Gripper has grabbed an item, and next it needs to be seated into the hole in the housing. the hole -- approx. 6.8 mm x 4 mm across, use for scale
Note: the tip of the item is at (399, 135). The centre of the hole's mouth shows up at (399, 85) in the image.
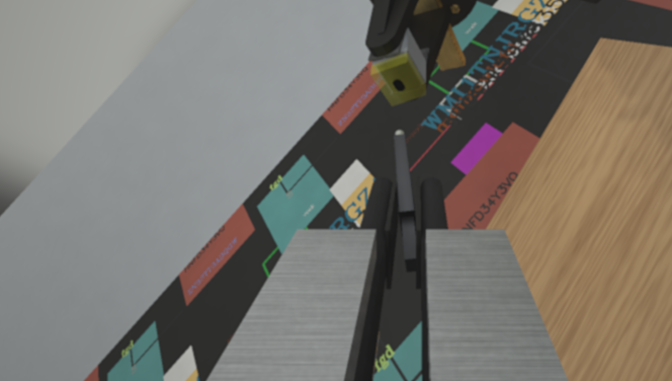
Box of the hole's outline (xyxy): [392, 79, 405, 91]
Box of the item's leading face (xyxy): [395, 129, 404, 140]
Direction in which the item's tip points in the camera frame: [-0.10, -0.77, 0.63]
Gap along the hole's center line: 24.4 mm
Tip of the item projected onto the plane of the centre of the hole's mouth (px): (401, 91)
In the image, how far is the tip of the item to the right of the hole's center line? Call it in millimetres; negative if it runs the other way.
1.1
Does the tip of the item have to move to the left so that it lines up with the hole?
Yes
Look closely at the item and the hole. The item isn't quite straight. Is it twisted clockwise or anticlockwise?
clockwise
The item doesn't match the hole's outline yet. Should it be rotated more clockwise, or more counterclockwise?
It should be rotated more counterclockwise.
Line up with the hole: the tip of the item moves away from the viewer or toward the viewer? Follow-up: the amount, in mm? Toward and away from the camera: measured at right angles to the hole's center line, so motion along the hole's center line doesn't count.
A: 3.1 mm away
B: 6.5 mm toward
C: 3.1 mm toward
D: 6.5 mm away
C
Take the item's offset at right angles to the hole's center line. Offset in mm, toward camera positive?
-3.1 mm
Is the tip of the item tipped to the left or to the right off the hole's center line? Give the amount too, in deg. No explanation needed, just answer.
6° left
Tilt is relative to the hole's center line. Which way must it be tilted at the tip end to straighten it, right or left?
right
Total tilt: 6°
